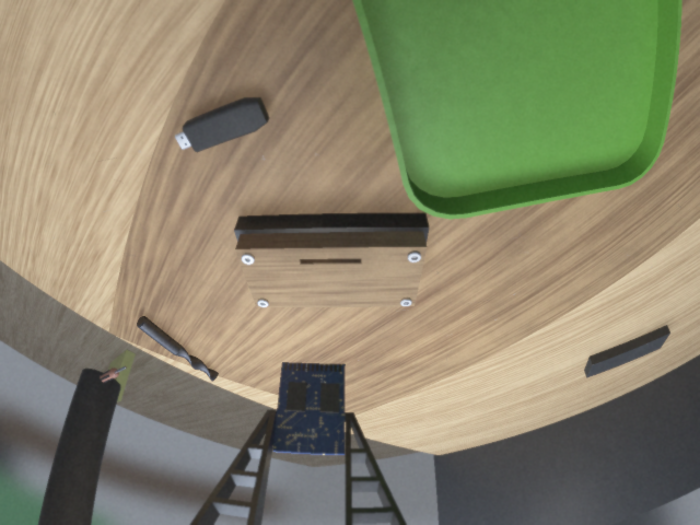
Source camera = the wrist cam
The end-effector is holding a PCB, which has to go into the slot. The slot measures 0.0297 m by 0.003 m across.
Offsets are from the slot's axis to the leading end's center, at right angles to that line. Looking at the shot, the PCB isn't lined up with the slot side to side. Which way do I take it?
Right
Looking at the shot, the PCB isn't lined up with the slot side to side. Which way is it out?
Left
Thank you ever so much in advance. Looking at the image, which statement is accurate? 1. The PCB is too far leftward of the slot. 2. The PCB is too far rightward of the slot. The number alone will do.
1
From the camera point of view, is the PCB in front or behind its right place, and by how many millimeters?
Behind, 19.0 mm
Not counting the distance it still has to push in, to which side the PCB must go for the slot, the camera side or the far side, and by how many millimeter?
To the camera side, 19.0 mm.
